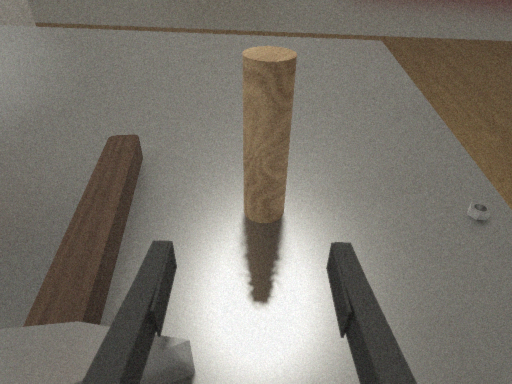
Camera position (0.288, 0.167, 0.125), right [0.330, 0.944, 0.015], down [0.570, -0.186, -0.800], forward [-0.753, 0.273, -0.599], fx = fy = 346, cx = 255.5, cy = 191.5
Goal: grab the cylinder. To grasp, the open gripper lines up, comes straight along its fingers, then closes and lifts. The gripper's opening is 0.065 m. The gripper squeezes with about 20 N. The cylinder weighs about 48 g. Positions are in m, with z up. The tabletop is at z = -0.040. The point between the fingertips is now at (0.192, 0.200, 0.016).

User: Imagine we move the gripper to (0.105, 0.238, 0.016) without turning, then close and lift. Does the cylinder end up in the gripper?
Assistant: Yes.
